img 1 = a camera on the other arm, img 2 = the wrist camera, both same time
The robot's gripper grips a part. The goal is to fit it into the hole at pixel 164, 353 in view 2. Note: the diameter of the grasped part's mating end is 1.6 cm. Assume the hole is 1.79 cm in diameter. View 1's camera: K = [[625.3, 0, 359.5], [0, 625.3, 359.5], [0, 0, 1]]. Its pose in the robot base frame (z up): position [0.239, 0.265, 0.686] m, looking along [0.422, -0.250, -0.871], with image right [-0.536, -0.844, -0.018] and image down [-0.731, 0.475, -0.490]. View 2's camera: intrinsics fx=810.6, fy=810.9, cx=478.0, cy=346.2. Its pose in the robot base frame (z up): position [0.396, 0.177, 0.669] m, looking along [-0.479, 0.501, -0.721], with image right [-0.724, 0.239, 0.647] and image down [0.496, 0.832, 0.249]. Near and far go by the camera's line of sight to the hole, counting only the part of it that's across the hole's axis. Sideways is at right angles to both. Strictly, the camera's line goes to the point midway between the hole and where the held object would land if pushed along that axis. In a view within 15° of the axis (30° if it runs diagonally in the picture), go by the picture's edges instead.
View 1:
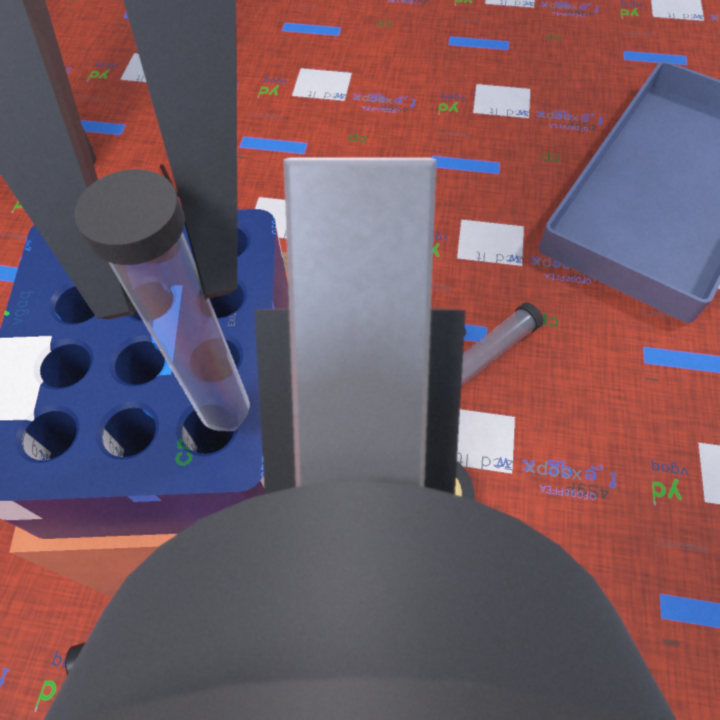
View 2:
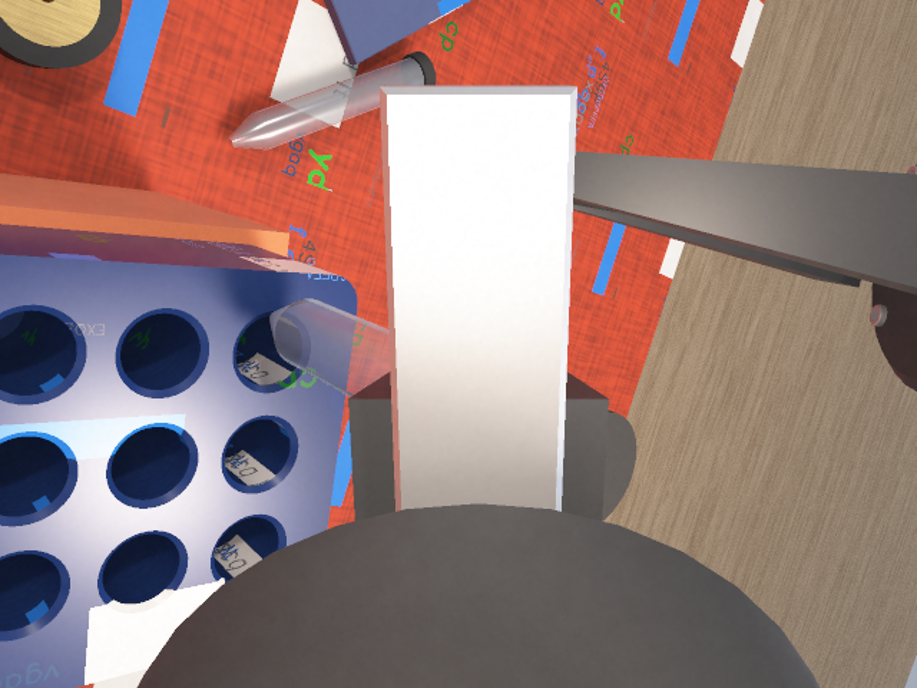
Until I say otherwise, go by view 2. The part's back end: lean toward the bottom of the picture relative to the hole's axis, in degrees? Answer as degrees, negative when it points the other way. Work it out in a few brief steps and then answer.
Leading end at [277, 318]
30 mm back along its center line: [341, 349]
If it were straight, that would be at [341, 349]
The difference has a component of 0.4 px toward the bottom of the picture
At about 4.63 px/mm, that's 0.4 / 4.63 = 0.1 mm
Its back end leans asin(0.1 / 30) = 0° that way
Answer: 0

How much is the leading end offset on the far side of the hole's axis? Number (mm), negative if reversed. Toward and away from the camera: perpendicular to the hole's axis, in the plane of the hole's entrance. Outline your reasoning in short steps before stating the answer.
View 2: leading end at [277, 318], hole at [164, 353]
View 1: leading end at [232, 425], hole at [213, 357]
Let g be the gap along the axis, d the offset away from view 2's camera, and s the offset downward in view 2
s ≈ -19.9 mm
In view 2 it looks 15.4 mm out along the axis: 0.43 g + 0.9 d + 0.11 s = 15.4
In view 1 it looks -23.3 mm out along the axis: 0.54 g - 0.51 d + 0.67 s = -23.3
Solving: g = 0.0 mm, d = 19.5 mm
Answer: 19.5

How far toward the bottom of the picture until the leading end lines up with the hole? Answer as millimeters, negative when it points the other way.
19.9
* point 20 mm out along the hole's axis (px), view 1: [200, 327]
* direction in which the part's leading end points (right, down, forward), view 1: [0.02, 0.49, 0.87]
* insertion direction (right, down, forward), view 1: [0.02, 0.49, 0.87]
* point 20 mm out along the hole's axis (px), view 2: [199, 378]
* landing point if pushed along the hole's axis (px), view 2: [276, 318]
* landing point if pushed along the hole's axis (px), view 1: [233, 425]

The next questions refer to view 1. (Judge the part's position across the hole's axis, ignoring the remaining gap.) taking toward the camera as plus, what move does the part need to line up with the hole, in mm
-27.6 mm
